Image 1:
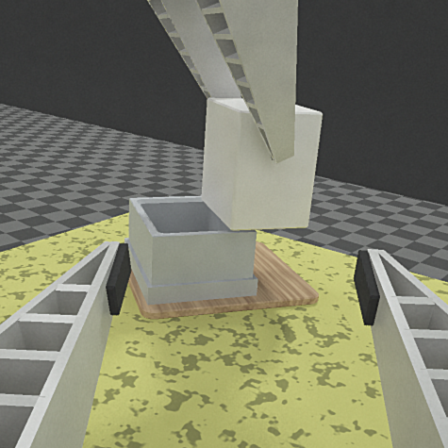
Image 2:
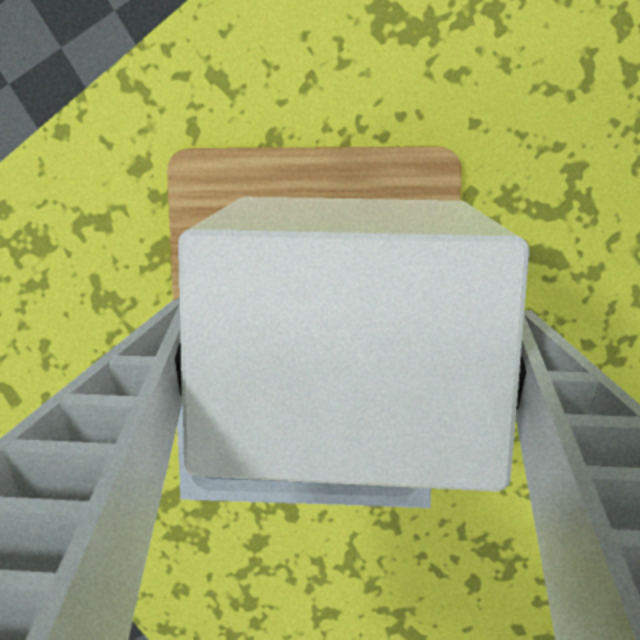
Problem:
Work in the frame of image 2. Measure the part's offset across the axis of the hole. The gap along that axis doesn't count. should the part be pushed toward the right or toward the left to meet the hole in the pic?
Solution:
toward the left

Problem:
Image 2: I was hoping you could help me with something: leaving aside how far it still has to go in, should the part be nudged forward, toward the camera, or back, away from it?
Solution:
back
